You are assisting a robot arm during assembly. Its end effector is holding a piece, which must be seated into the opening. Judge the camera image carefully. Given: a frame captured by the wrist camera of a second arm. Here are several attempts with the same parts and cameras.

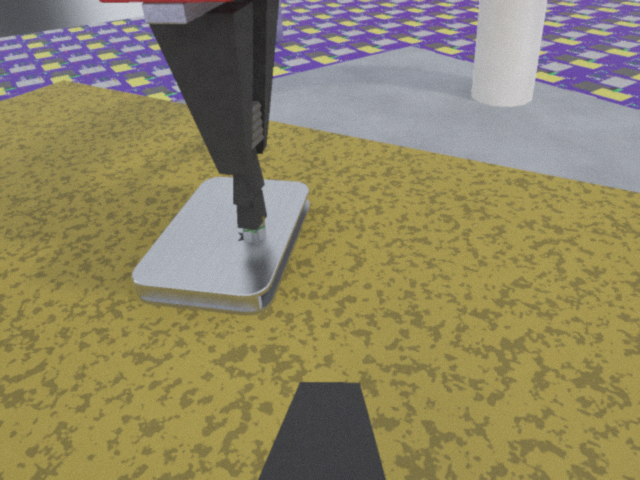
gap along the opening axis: 0 mm

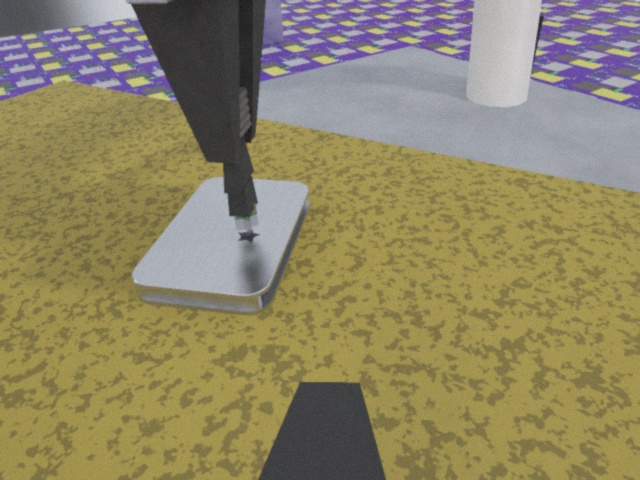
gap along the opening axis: 6 mm
